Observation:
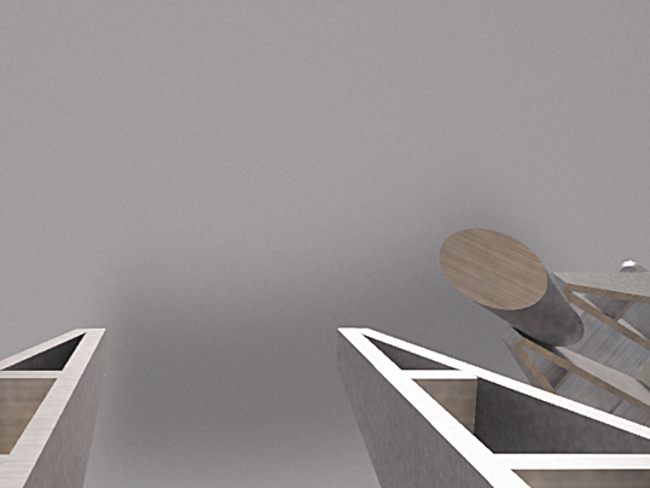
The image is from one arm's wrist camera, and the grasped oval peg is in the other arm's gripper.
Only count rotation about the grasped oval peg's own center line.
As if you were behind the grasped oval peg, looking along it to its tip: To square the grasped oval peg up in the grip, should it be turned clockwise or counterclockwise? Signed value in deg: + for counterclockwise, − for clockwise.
12
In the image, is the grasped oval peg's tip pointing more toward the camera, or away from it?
toward
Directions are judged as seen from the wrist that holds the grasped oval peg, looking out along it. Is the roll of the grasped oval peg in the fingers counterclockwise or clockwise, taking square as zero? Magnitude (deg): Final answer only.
clockwise, 12°
